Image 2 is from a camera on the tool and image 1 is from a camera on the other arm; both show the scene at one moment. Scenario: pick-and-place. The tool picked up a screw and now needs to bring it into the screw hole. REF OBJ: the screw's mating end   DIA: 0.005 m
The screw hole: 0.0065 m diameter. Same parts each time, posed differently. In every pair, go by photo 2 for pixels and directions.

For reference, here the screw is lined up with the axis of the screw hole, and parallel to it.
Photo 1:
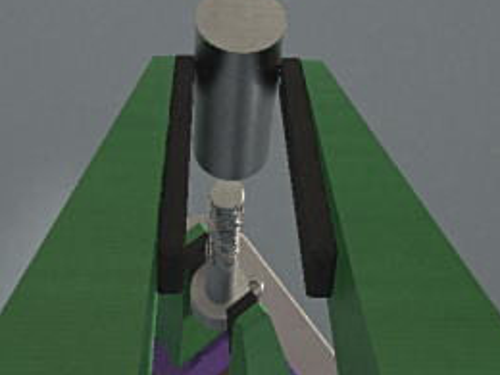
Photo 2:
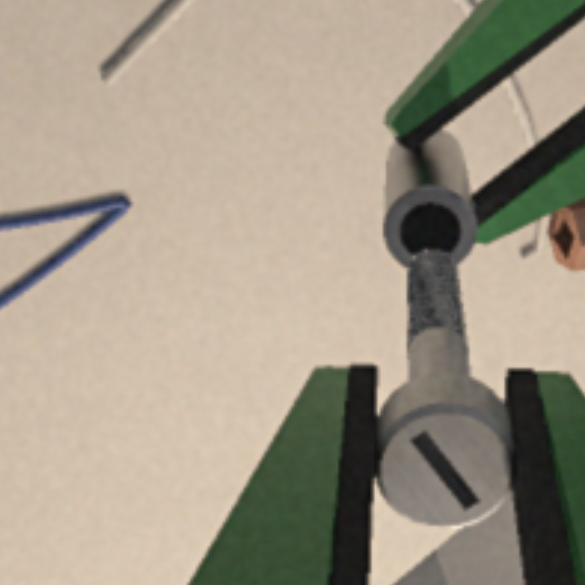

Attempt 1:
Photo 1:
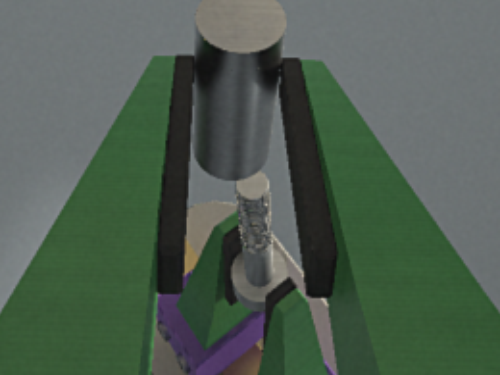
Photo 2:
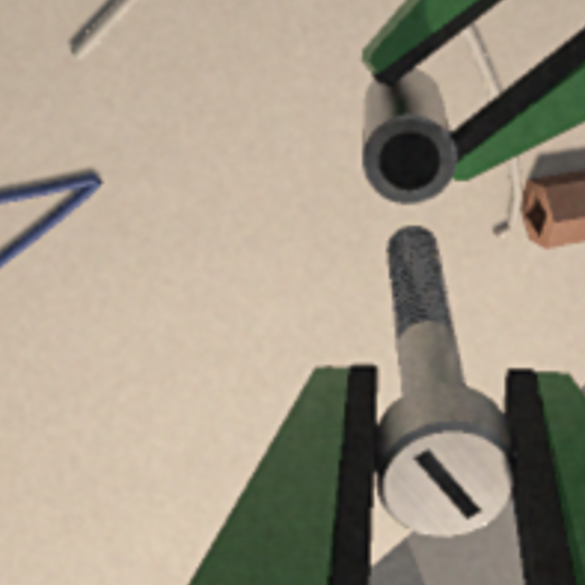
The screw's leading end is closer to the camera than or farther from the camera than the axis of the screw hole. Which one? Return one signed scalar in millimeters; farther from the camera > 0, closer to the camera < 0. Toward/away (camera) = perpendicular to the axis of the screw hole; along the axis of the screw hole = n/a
4.5

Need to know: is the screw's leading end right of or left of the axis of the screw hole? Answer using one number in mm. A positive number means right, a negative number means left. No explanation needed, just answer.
-0.6

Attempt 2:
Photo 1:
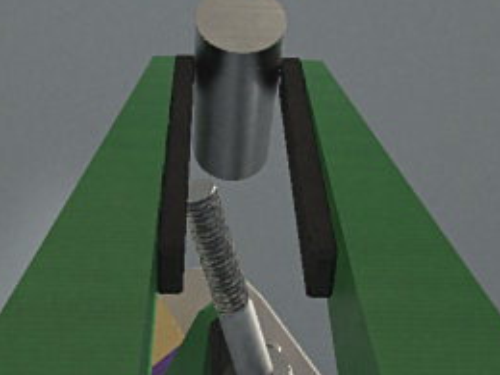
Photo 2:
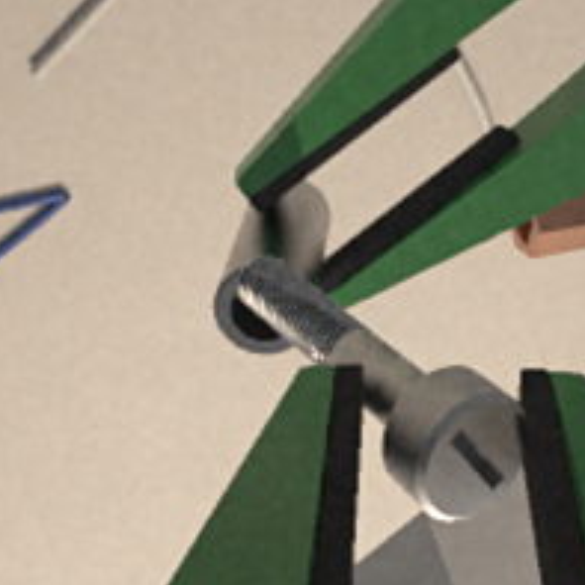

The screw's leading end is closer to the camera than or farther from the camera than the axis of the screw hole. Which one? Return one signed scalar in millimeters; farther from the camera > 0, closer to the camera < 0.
-5.3

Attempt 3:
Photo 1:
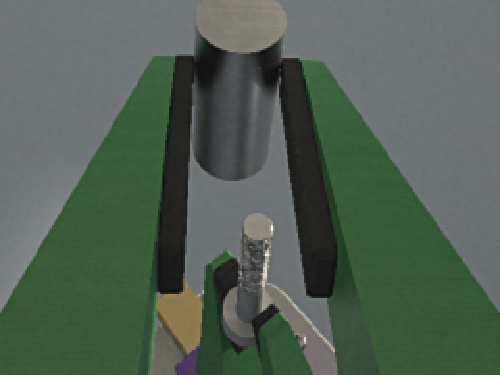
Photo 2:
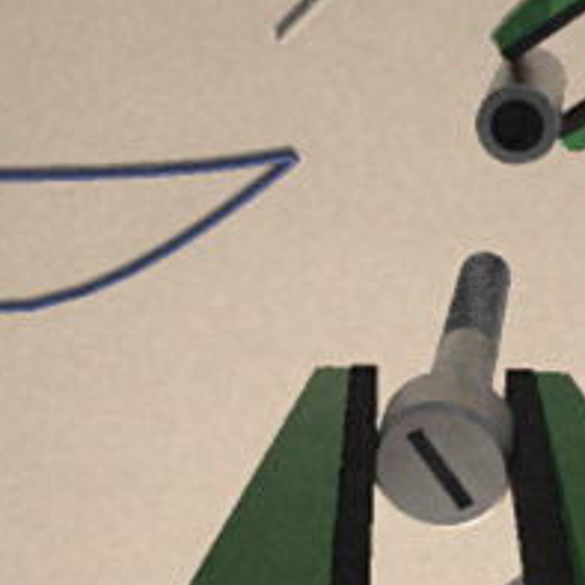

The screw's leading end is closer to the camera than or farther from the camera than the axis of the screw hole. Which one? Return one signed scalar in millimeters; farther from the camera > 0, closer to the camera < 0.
7.1

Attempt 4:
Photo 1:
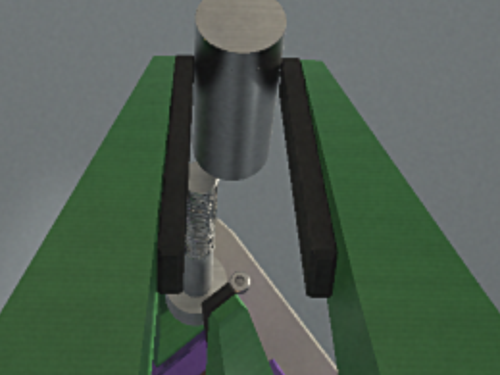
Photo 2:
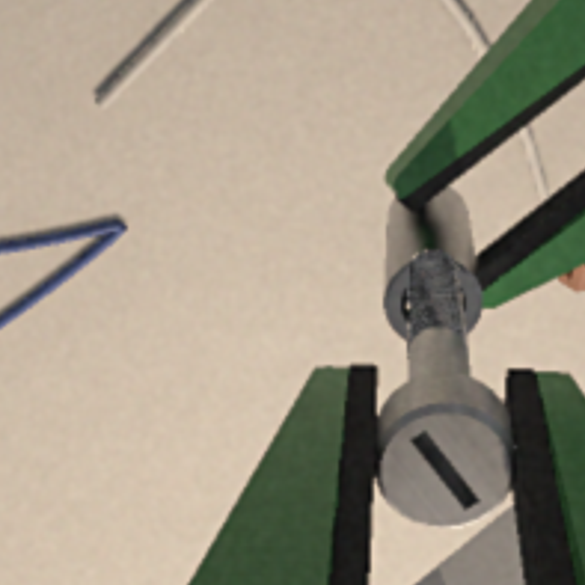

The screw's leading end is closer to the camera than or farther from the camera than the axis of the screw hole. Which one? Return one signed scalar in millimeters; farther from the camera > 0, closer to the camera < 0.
-4.7
